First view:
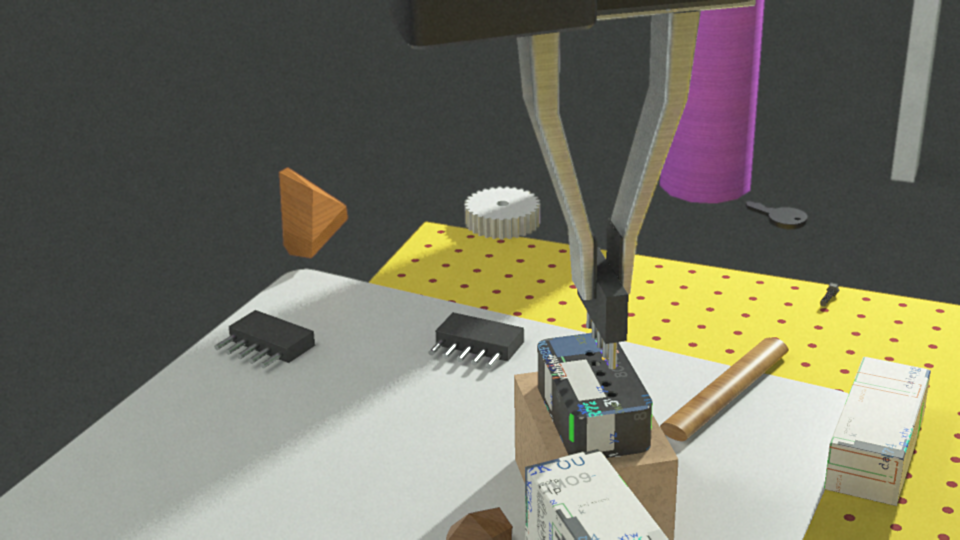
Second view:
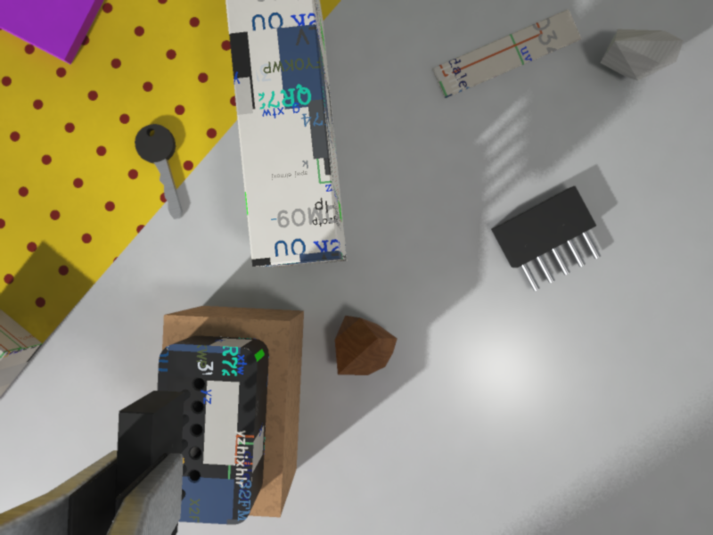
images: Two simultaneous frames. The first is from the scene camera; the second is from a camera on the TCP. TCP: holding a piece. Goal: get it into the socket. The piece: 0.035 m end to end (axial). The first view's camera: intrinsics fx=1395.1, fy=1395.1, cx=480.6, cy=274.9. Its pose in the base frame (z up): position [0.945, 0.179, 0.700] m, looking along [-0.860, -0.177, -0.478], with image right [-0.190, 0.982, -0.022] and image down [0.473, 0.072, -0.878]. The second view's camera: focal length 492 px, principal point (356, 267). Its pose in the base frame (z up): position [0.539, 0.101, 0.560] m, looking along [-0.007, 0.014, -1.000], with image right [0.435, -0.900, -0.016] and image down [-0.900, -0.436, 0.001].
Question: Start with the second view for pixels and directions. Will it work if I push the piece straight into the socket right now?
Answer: Yes. It's lined up and straight, so push it straight in.
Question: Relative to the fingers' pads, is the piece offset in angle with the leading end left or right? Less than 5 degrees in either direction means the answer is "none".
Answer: none
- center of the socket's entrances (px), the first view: (600, 373)
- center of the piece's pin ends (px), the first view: (600, 346)
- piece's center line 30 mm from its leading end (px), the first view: (602, 281)
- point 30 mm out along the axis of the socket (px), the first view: (601, 309)
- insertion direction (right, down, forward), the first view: [0.02, 0.88, 0.48]
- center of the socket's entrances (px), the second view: (196, 430)
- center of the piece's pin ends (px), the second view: (183, 444)
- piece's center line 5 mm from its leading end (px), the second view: (177, 449)
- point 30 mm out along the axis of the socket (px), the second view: (160, 464)
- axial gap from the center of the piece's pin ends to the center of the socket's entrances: 12.6 mm
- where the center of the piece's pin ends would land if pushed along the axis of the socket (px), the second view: (196, 430)
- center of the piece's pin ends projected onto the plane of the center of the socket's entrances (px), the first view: (600, 372)
